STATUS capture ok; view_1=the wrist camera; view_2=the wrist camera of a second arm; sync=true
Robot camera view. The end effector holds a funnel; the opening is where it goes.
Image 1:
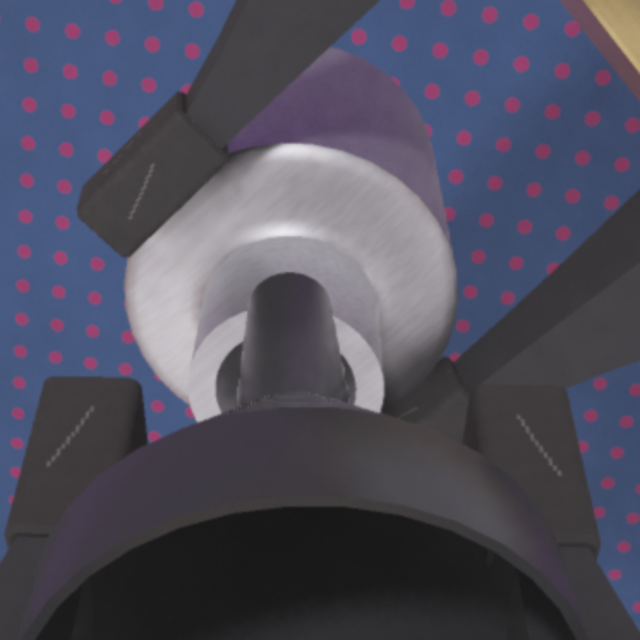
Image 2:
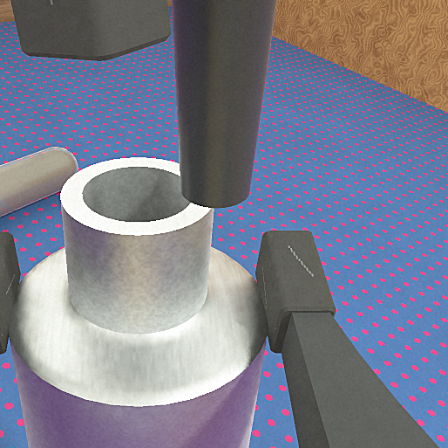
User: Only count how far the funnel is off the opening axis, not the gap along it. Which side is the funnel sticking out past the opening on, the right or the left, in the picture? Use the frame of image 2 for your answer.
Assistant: right
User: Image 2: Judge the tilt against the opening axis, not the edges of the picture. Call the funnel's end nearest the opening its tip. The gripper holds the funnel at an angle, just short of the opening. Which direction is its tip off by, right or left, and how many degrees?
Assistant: Right, 2 degrees
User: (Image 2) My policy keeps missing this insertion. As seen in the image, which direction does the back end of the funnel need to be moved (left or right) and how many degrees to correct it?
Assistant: Right, 2 degrees
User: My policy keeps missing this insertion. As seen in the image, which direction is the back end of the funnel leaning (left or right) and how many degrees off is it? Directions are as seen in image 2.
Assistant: Left, 2 degrees
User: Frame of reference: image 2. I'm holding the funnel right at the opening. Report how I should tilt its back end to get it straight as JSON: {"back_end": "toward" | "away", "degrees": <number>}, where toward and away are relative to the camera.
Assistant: {"back_end": "away", "degrees": 2}
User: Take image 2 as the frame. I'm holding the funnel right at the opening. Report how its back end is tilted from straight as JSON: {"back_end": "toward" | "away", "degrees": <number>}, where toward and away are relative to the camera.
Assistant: {"back_end": "toward", "degrees": 2}
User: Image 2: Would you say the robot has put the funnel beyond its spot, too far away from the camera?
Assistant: No
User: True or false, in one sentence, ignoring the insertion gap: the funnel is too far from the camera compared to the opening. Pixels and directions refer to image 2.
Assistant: False, it is not too far from the camera.
